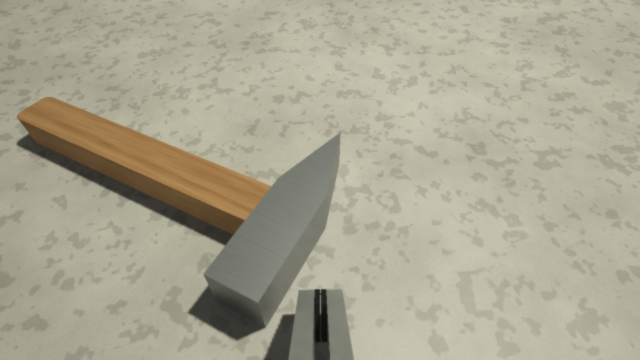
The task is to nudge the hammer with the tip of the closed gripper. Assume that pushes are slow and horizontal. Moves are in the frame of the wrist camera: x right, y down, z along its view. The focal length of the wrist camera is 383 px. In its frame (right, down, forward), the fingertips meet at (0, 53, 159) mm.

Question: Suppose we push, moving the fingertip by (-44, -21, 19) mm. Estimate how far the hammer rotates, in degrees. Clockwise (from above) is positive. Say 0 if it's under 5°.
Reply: 40
